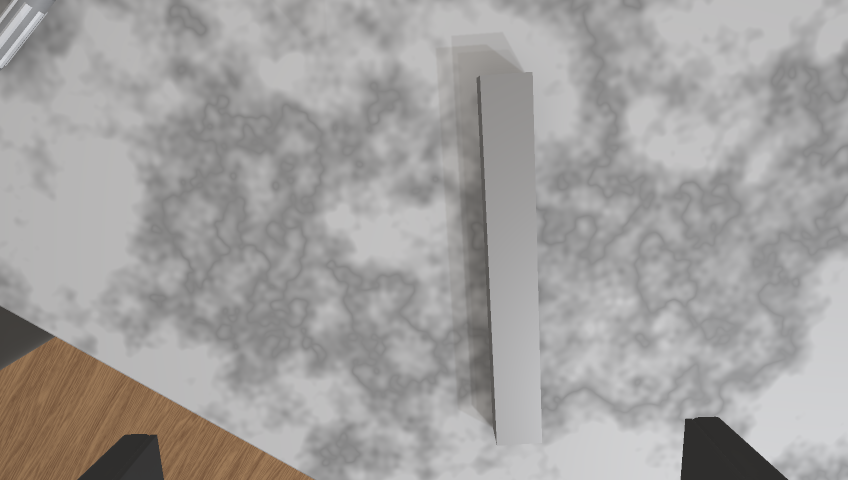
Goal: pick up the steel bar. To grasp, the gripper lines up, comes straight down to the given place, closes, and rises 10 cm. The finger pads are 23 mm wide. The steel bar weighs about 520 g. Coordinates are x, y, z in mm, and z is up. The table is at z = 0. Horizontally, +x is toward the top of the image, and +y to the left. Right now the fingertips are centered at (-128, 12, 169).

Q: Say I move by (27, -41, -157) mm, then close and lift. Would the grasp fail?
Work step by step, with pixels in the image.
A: Open fingertips: (399, 215) and (623, 208)
Their height above the table: 12 mm
Way in: clear.
The fingers overlap it by 5 mm from their tips.
Width at the pads: 22 mm
Once gripped, the pads press on it head-on.
Weight: about 520 g
Center of mass: (510, 268), 28 mm horizontally from the middle of where it's gripped
The pads can hold that.
Answer: No

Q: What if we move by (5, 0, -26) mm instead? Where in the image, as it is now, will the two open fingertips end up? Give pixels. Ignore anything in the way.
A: (211, 397) and (634, 385)

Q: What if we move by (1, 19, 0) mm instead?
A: (73, 479) and (588, 464)

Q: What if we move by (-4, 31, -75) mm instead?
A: (174, 351) and (485, 341)
